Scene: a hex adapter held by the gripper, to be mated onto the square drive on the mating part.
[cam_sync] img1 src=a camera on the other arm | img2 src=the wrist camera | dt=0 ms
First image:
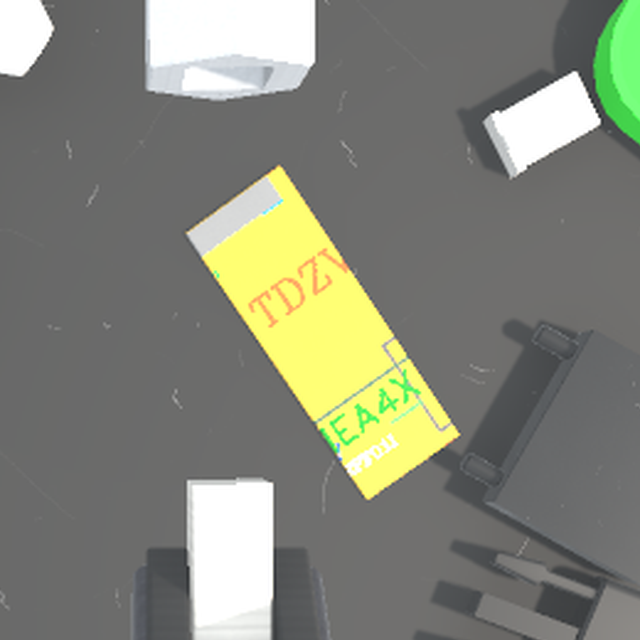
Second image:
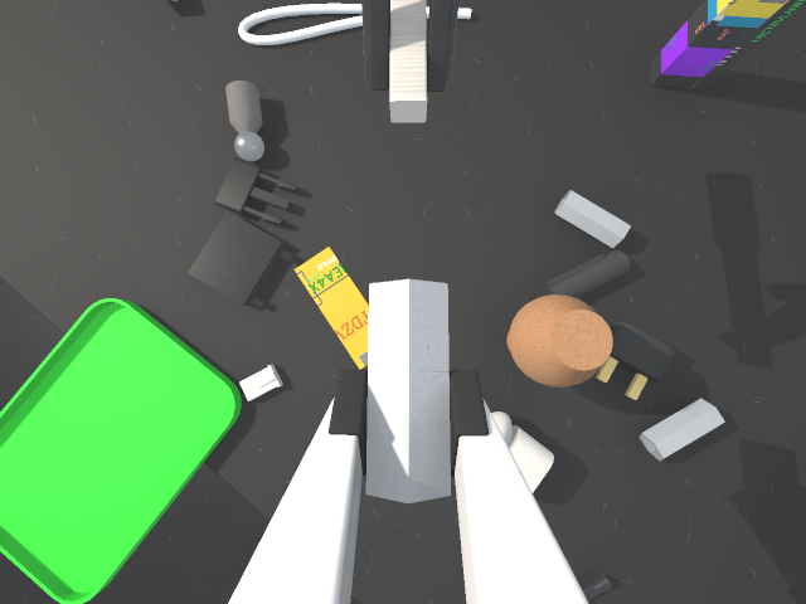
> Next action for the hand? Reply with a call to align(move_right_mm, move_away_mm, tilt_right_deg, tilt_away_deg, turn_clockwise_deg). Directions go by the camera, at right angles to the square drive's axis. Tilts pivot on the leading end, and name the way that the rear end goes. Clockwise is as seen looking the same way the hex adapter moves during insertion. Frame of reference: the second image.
align(0.0, 0.1, 0, 0, 0)
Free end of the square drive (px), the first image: [228, 481]
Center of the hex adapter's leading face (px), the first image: [226, 78]
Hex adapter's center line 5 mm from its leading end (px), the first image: [226, 32]
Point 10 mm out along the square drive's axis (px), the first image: [227, 398]
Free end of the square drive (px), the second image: [408, 112]
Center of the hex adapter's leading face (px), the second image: [408, 286]
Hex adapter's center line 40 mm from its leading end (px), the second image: [408, 458]
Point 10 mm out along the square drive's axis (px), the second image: [408, 147]
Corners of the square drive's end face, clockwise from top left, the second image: [389, 101], [427, 100], [425, 122], [391, 122]
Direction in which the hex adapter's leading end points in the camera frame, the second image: [0.00, -0.99, 0.15]
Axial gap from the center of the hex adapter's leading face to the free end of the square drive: 47 mm
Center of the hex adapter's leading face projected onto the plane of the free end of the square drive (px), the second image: [408, 112]
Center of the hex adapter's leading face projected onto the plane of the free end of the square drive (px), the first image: [228, 481]
